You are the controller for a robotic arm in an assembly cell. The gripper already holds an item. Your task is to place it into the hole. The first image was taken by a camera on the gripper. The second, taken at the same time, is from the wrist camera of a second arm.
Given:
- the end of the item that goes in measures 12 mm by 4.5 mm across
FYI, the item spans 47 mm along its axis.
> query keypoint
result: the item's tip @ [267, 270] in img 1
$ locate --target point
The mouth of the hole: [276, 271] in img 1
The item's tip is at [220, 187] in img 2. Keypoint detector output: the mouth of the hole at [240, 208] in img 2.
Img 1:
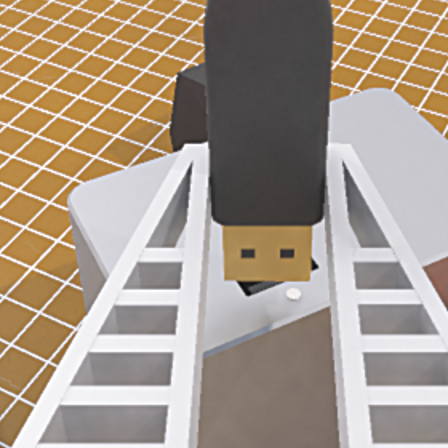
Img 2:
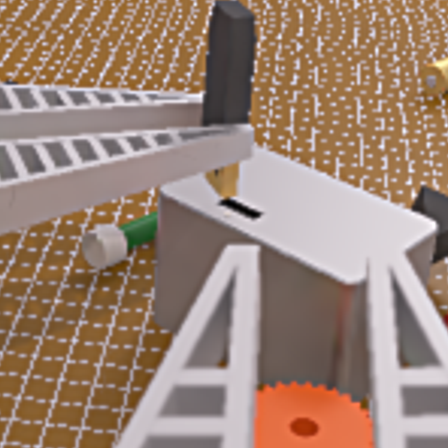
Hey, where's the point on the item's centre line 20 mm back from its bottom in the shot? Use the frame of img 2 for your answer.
[225, 114]
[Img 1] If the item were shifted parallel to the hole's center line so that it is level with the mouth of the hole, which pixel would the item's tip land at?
[266, 300]
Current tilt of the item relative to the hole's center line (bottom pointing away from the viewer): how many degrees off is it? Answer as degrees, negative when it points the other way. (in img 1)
0.0
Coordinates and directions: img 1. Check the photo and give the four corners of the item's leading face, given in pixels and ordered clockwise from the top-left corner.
[224, 258], [309, 258], [310, 282], [223, 282]
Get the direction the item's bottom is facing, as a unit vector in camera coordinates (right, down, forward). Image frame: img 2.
[-0.10, 0.87, 0.48]
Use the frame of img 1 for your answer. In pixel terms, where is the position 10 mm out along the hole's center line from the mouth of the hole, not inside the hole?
[276, 223]
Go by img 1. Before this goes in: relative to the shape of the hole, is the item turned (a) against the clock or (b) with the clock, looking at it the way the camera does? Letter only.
b
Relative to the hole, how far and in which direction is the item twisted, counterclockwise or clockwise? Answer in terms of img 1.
It's twisted 27.9° clockwise.
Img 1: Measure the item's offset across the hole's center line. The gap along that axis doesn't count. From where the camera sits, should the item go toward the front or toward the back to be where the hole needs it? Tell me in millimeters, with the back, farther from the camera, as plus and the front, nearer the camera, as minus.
+5.5 mm
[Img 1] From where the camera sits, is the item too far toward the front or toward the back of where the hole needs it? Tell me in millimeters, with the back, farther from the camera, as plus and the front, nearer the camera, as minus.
-5.5 mm
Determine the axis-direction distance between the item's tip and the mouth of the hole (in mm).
6.2 mm
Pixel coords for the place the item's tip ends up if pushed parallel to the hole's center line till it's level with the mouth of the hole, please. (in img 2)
[218, 208]
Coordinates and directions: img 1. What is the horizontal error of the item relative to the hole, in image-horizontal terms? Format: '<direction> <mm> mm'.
left 1.3 mm
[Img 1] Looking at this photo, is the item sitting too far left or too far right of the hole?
It's sitting too far left.
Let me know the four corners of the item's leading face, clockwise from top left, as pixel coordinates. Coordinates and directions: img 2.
[203, 177], [219, 175], [237, 197], [220, 199]
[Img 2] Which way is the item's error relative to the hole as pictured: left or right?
Left
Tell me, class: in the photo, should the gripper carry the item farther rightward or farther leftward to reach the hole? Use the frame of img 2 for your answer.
It should carry it farther rightward.
